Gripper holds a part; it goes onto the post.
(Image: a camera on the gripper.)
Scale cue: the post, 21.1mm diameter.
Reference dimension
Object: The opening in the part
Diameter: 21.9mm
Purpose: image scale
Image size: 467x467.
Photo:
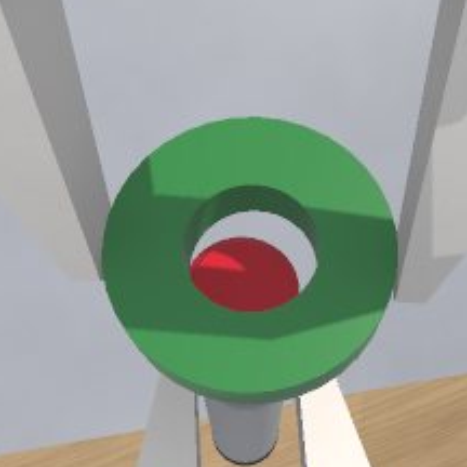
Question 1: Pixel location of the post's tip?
(241, 285)

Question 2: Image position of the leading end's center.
(253, 269)

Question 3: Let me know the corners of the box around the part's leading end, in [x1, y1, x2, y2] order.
[115, 147, 389, 404]

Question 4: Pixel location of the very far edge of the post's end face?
(241, 242)

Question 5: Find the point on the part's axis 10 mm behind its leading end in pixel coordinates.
(251, 247)

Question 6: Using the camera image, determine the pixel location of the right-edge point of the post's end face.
(289, 285)

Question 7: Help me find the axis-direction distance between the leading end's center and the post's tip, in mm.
7

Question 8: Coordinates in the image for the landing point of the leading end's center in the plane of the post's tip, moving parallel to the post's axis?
(253, 283)

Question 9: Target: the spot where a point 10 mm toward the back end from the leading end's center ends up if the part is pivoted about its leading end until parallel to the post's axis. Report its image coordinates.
(254, 244)

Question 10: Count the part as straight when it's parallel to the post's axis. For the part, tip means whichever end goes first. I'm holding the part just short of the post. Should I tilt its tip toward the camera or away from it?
Toward the camera.

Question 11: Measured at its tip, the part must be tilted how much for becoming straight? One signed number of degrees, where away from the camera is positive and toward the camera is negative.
-3°
